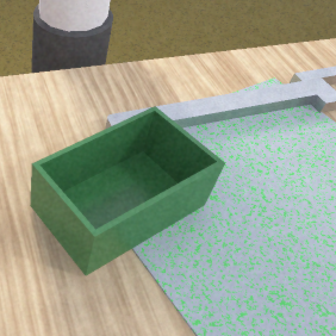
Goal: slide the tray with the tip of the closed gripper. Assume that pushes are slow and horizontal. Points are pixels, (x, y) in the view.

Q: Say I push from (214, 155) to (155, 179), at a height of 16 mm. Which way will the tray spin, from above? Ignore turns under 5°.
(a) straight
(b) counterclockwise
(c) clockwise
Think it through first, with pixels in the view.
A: In the view, it goes mostly left.
The center of mass is at (121, 189). Projected to the push's height, it's at (120, 193).
The push's line passes through the center of mass.
Pushing left, through the center of mass, slides it with almost no turn.
Answer: a
